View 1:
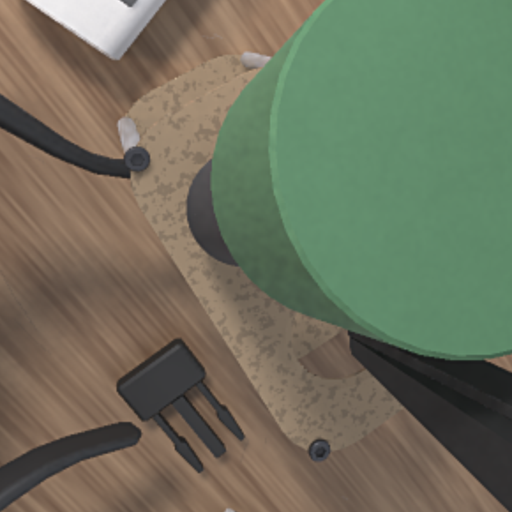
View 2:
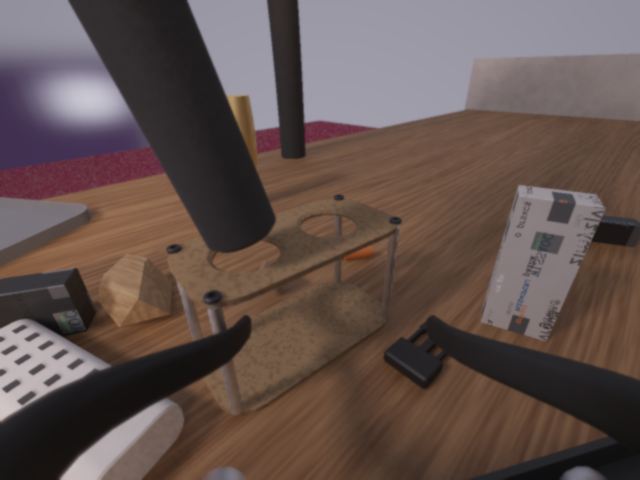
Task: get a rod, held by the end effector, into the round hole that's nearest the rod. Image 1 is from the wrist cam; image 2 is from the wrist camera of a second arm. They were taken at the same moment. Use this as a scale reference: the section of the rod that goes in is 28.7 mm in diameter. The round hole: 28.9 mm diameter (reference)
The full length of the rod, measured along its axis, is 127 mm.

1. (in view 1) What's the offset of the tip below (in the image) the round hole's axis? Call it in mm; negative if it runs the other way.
0
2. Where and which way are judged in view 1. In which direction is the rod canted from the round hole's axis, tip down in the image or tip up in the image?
down
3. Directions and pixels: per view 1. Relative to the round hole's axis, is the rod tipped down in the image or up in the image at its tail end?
up
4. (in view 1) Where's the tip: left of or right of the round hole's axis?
left
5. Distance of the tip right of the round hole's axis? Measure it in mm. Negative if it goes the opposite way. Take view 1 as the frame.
-7
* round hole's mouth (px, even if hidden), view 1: (263, 193)
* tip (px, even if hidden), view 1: (246, 206)
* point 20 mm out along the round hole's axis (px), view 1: (281, 211)
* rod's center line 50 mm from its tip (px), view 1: (293, 194)
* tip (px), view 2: (243, 234)
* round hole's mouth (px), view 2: (246, 251)
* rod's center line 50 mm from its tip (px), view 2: (180, 103)
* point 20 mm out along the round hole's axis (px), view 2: (240, 208)
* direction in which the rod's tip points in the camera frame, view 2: [0.28, 0.82, 0.50]
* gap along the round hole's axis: 12 mm
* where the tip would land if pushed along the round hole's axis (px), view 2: (247, 259)
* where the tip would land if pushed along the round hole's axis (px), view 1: (238, 196)
